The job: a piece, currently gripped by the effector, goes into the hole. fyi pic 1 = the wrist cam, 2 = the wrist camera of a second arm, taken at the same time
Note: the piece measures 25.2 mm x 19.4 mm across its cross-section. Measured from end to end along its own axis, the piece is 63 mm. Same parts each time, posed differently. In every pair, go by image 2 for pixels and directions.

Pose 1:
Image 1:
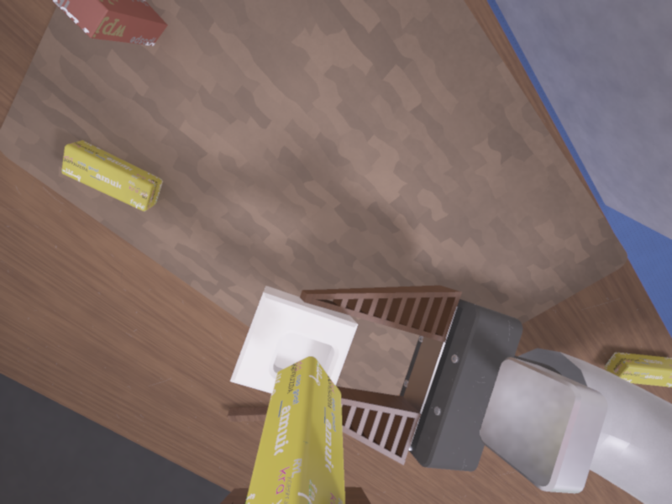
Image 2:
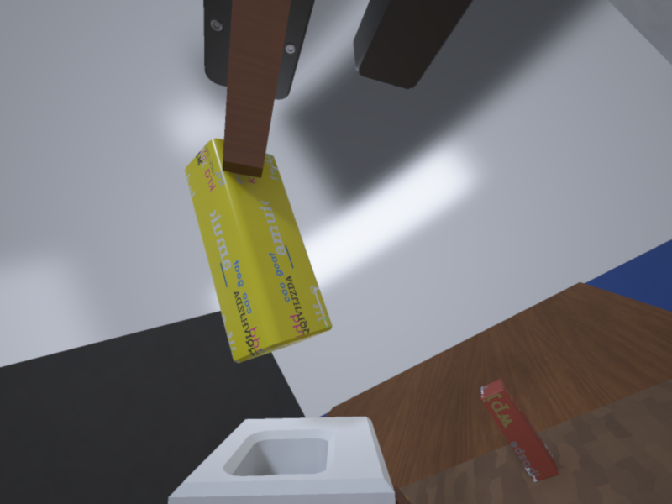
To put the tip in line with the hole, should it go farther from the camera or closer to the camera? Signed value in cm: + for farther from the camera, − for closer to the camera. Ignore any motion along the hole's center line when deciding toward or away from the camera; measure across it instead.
0.01
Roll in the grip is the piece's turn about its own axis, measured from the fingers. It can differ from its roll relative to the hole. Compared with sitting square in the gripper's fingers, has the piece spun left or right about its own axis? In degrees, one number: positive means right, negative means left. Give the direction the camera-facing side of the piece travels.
29.8
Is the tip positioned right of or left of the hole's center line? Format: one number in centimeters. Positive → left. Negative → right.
0.00
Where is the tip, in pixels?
(286, 345)
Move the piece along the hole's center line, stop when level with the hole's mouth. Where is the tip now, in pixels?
(285, 448)

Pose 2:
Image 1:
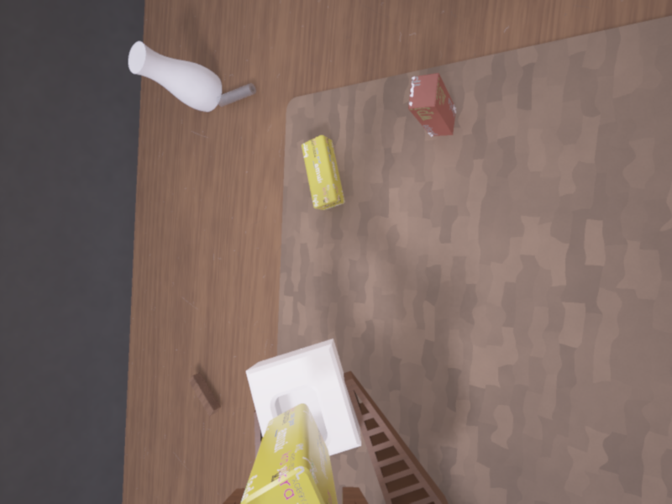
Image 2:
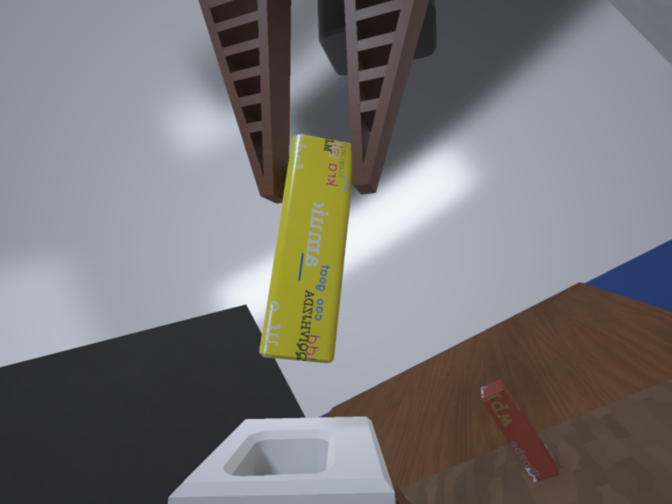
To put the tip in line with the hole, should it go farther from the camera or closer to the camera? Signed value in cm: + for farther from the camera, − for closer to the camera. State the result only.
0.00
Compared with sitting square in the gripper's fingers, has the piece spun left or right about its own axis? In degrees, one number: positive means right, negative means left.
26.5
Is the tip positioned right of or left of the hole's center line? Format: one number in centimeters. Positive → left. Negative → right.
-0.26
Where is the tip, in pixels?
(295, 355)
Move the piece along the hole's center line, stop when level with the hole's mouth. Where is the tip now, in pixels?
(295, 447)
